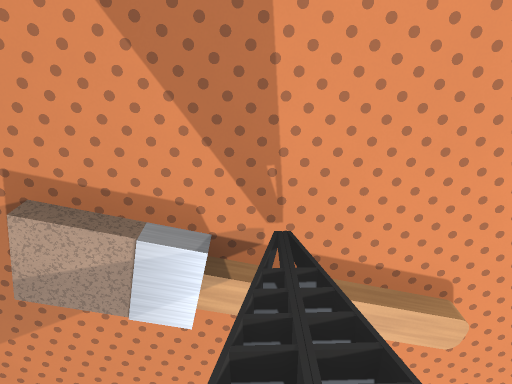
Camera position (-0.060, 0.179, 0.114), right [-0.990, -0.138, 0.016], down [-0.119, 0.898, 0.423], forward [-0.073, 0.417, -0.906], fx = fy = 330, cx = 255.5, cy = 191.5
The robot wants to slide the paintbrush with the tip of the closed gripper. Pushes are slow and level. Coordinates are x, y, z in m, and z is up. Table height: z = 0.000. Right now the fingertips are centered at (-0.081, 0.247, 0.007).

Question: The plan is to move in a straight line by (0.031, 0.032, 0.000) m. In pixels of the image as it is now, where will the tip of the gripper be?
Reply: (195, 295)

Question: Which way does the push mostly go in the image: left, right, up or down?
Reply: left

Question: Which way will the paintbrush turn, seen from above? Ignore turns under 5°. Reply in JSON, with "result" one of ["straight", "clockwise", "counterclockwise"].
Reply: {"result": "straight"}
